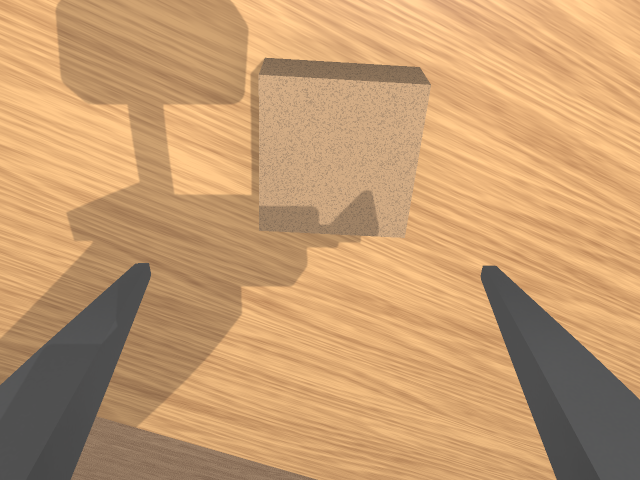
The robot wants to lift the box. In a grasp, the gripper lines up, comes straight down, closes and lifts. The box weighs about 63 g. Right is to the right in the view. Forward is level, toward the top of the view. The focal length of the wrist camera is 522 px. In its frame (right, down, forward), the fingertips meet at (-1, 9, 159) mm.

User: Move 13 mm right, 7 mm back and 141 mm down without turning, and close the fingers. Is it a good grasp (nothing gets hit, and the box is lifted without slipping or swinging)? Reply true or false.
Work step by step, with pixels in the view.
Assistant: Open fingertips: (248, 127) and (435, 128)
Their height above the table: 19 mm
Way in: clear.
The fingers overlap it by 15 mm from their tips.
Width at the pads: 83 mm
Once gripped, the pads press on it head-on.
Weight: about 63 g
Center of mass: (337, 151), 14 mm horizontally from the middle of where it's gripped
The pads can hold that.
Answer: true

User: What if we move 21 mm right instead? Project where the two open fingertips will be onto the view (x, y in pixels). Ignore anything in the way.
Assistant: (218, 268) and (549, 270)

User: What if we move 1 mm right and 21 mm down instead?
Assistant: (169, 231) and (467, 233)
